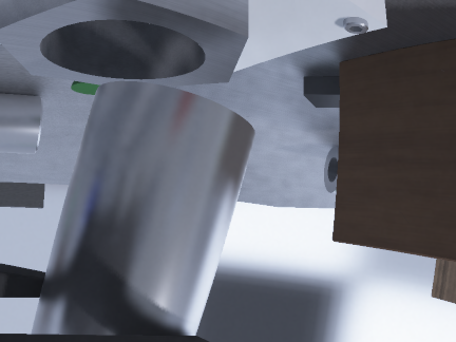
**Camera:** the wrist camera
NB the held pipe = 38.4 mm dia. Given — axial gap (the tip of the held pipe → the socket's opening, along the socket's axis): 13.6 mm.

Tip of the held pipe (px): x=175, y=113
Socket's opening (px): x=122, y=54
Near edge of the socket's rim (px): x=118, y=19
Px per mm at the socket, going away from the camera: 1.5
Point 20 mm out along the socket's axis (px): x=116, y=133
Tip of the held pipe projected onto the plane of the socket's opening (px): x=178, y=61
